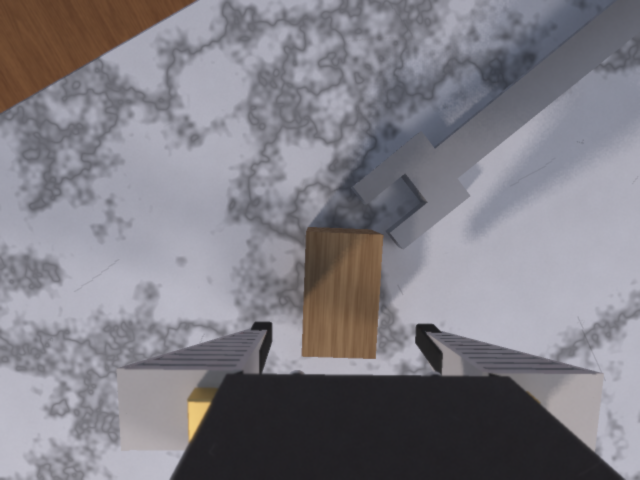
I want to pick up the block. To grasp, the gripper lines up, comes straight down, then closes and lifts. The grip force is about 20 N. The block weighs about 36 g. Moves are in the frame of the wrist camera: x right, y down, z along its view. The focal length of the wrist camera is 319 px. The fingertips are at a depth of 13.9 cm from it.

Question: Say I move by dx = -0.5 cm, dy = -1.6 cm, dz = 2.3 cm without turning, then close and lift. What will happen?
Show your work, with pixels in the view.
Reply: Open fingertips: (269, 287) and (392, 288)
Their height above the table: 1.2 cm
Way in: clear.
The fingers overlap it by 2.0 cm from their tips.
Width at the pads: 3.3 cm
Once gripped, the pads press on it head-on.
Weight: about 36 g
Center of mass: (339, 287), 0.1 cm horizontally from the middle of where it's gripped
The pads can hold that.
Answer: It's held firmly, and lifts cleanly.

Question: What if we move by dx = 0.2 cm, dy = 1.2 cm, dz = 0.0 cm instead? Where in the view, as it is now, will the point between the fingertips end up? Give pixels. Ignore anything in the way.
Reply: (348, 360)

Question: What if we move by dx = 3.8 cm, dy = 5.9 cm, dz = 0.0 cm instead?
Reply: (430, 468)

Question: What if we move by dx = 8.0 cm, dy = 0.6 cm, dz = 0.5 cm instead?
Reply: (520, 342)
